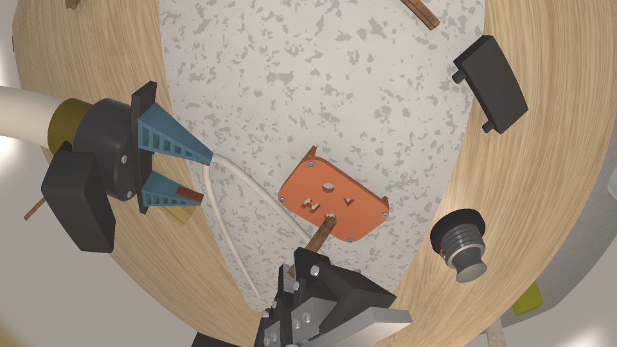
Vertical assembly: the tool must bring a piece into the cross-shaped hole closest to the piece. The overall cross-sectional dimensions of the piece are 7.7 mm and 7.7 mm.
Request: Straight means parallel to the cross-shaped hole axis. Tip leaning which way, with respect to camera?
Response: Toward the camera.

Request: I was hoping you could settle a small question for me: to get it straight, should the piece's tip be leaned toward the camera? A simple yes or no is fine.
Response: No

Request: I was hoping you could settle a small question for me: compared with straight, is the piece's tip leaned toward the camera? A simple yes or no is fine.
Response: Yes

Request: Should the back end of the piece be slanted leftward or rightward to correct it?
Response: It should be slanted rightward.

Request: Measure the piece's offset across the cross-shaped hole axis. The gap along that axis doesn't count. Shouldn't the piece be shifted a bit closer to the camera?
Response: No

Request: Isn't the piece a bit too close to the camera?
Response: Yes

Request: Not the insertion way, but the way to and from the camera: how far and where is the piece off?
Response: 2.1 mm too close to the camera

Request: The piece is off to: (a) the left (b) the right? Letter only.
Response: b
